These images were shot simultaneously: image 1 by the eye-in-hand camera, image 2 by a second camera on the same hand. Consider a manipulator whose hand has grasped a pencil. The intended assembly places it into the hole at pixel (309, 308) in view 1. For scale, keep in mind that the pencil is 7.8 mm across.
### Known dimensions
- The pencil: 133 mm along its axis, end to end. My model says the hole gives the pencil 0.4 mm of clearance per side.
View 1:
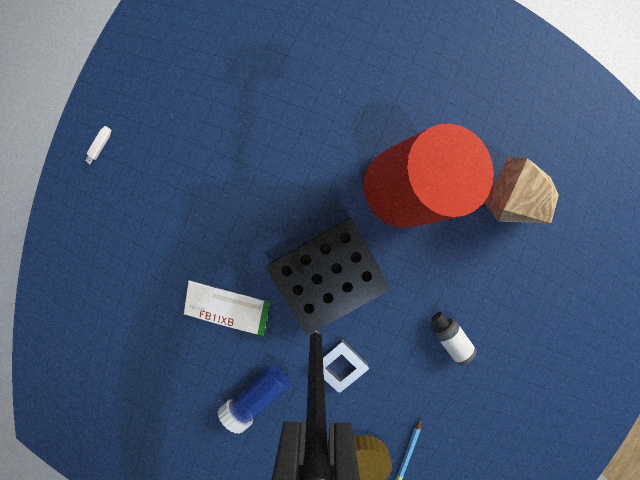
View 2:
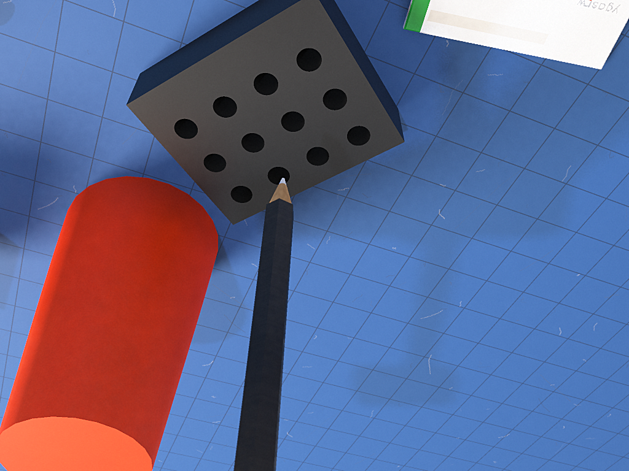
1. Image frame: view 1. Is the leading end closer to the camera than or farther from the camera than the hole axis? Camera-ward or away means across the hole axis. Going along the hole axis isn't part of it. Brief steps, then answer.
View 1: leading end at (315, 330), hole at (309, 308)
View 2: leading end at (283, 179), hole at (309, 59)
Let g be the gap along the axis, d the offset away from view 1's camera, and s the offset to the right in view 1
s ≈ 6.3 mm
In view 1 it looks 13.0 mm out along the axis: 0.27 g + 0.96 d - 0.04 s = 13.0
In view 2 it looks 31.2 mm out along the axis: 0.43 g - 0.9 d - 0.06 s = 31.2
Solving: g = 64.4 mm, d = -4.3 mm
Final answer: closer
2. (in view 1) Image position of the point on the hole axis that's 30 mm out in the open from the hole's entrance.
(307, 319)
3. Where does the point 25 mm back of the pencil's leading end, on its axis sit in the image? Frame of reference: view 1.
(315, 345)
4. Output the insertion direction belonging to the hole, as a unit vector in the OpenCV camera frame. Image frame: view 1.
[0.01, -0.08, 1.00]
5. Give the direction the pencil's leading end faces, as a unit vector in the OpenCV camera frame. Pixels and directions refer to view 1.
[-0.01, -0.08, 1.00]
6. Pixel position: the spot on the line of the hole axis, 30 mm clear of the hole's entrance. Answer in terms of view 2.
(308, 104)
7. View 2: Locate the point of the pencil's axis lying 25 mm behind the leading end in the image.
(277, 240)
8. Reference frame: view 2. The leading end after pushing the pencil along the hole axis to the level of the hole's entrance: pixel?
(289, 69)
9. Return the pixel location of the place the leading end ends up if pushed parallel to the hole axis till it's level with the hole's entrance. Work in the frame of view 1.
(317, 304)
